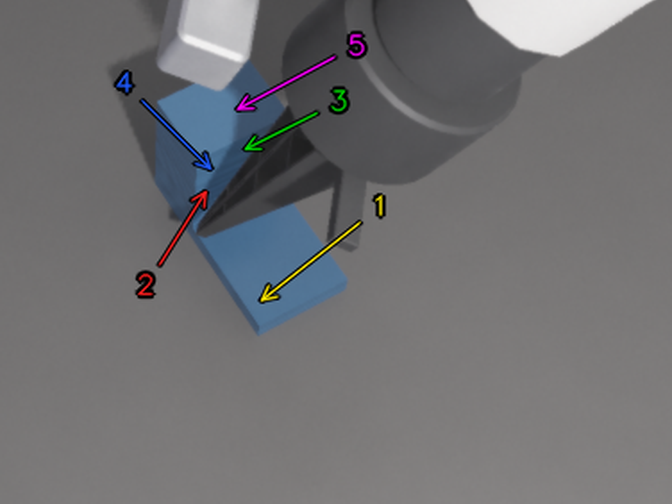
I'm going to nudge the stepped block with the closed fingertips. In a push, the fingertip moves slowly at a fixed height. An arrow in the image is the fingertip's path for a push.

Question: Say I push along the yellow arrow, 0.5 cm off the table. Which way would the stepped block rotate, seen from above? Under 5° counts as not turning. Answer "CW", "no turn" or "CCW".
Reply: CW
